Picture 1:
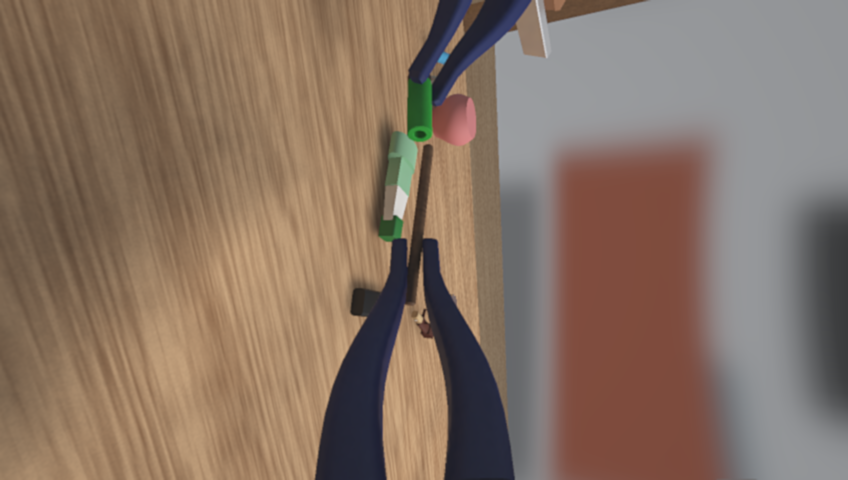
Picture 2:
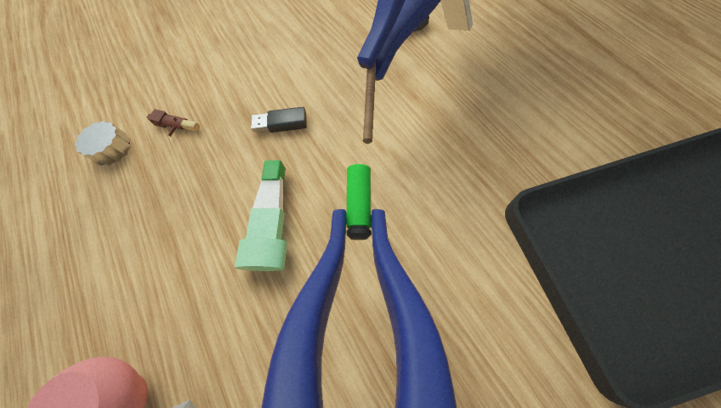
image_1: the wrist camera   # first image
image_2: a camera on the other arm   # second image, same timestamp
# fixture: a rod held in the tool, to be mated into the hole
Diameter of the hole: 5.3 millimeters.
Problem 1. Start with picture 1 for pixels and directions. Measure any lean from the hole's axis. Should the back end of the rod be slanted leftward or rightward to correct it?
It should be slanted rightward.
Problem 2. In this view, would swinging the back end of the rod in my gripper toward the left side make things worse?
Yes
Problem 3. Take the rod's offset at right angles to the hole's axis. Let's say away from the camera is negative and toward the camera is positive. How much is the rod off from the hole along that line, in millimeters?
+6.3 mm
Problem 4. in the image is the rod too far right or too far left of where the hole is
too far right
